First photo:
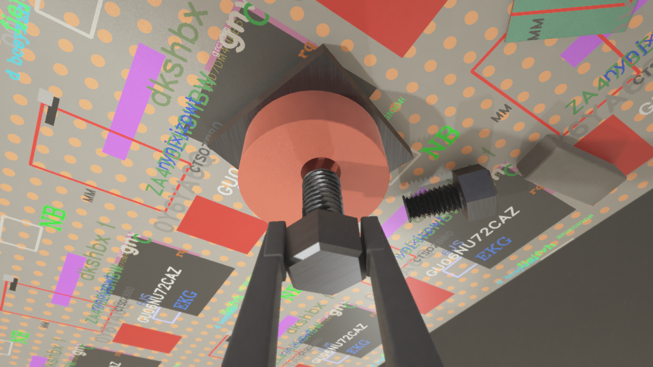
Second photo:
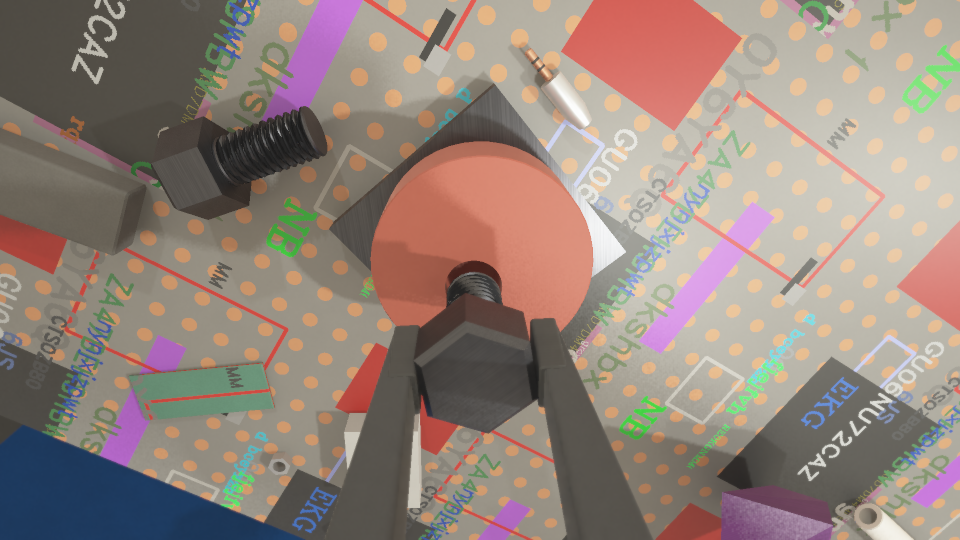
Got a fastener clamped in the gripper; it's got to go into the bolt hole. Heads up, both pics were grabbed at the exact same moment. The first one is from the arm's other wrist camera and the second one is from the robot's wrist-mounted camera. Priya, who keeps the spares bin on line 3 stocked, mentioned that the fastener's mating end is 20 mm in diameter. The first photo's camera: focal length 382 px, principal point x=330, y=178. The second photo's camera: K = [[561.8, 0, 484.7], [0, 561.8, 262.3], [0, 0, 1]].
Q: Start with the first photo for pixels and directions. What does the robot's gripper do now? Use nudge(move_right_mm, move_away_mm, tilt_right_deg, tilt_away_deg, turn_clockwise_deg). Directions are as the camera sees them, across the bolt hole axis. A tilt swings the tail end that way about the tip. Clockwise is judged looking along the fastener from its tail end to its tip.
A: nudge(0.0, 0.2, 0, 0, 0)
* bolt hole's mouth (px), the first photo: x=320, y=173
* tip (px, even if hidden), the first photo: x=321, y=182
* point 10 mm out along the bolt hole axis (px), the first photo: x=321, y=185
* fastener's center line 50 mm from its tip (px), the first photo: x=325, y=261
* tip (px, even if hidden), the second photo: x=474, y=295
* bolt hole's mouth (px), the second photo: x=473, y=287
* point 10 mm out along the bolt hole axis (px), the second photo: x=474, y=298
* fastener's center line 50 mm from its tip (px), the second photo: x=477, y=371
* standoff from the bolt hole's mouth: 7.3 mm
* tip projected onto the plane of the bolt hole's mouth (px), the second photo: x=473, y=287
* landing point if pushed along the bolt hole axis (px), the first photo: x=320, y=173
